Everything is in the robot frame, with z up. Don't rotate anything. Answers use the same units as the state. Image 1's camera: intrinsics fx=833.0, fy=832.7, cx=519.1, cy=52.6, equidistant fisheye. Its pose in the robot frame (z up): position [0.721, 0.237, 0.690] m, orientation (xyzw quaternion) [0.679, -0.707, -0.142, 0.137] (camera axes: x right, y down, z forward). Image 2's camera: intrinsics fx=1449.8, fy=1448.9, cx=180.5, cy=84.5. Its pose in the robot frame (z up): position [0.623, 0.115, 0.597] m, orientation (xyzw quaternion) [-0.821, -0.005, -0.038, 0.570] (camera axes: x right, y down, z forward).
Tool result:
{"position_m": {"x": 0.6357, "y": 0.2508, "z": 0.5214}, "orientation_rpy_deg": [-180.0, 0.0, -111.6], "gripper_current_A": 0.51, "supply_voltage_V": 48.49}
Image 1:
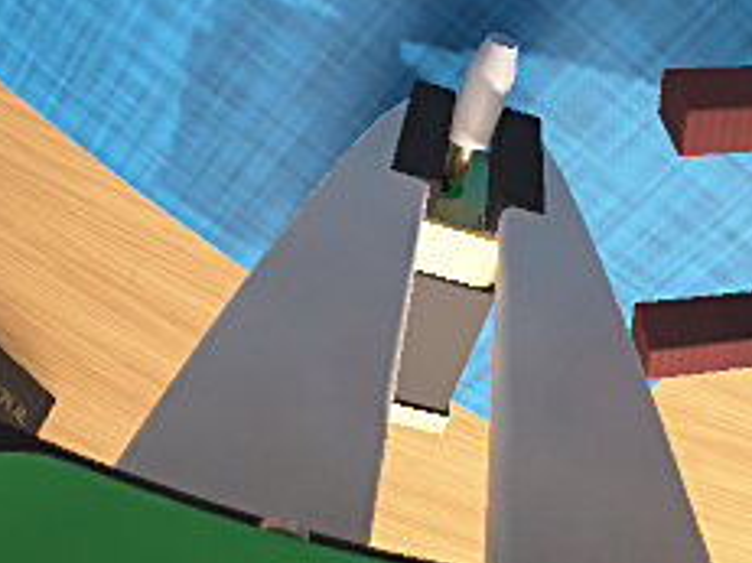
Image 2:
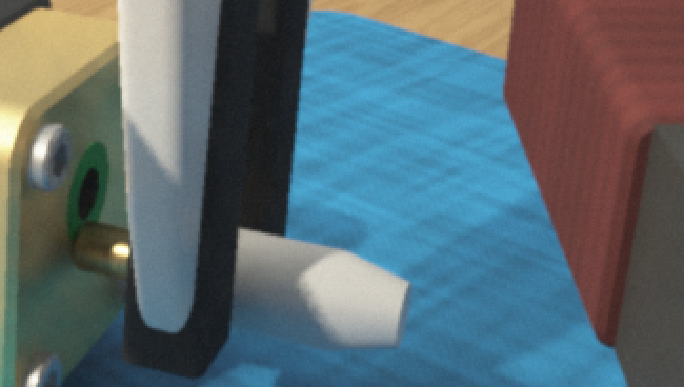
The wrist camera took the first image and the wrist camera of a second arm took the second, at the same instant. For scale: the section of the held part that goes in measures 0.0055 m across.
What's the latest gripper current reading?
0.51 A
